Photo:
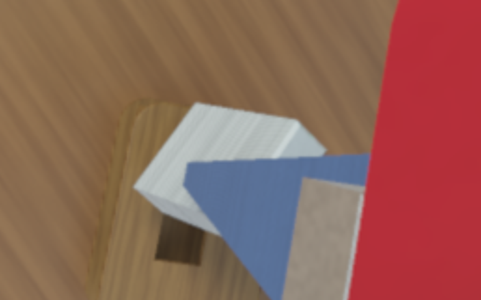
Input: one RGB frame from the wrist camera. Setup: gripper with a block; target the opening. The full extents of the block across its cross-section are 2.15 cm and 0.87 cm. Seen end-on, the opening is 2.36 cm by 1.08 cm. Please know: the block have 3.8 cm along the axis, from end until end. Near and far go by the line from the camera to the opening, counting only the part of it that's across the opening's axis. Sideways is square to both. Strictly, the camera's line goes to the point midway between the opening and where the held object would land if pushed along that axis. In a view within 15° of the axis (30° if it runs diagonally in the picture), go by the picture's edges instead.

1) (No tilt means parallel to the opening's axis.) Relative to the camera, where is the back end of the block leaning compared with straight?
Away from the camera
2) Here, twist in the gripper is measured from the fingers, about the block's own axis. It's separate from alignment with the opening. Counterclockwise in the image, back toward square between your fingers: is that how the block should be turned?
Yes
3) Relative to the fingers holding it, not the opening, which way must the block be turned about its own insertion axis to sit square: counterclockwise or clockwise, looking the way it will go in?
Counterclockwise
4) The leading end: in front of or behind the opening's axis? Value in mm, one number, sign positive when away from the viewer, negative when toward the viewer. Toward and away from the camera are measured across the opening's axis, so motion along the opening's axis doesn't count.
-11
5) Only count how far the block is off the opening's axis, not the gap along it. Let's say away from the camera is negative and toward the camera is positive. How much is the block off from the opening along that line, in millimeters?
+11 mm
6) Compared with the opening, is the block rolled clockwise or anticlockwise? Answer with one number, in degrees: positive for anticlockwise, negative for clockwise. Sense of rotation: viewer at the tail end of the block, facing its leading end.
-29
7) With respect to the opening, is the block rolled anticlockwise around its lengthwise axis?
no
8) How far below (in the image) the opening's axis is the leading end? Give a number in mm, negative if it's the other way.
-8
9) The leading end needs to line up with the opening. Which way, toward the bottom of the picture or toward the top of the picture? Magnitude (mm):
8 mm down
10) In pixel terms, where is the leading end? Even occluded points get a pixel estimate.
(177, 156)
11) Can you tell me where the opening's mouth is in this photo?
(187, 209)
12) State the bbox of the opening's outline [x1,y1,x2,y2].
[153, 152, 220, 266]
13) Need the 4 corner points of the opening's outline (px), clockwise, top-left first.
(175, 152), (220, 160), (200, 266), (153, 260)
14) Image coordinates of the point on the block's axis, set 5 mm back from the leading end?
(189, 159)
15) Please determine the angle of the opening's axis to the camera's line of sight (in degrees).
17
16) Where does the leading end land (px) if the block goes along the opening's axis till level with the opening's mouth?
(165, 150)
